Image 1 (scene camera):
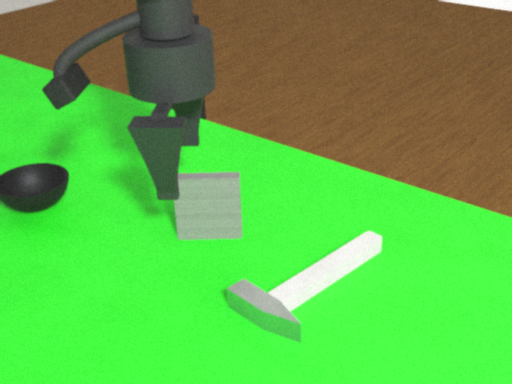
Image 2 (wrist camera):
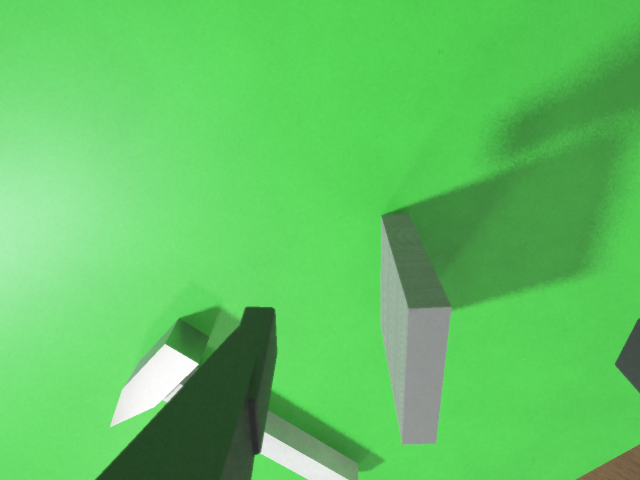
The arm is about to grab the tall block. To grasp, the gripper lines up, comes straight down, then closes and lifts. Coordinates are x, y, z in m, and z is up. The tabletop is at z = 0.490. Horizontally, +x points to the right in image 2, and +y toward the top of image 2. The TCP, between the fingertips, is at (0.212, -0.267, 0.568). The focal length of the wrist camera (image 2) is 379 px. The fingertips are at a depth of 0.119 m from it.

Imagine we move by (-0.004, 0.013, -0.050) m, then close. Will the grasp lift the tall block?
Yes

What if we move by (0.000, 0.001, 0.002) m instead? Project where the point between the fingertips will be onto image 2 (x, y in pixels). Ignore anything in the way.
(451, 338)

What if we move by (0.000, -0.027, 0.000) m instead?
(437, 396)
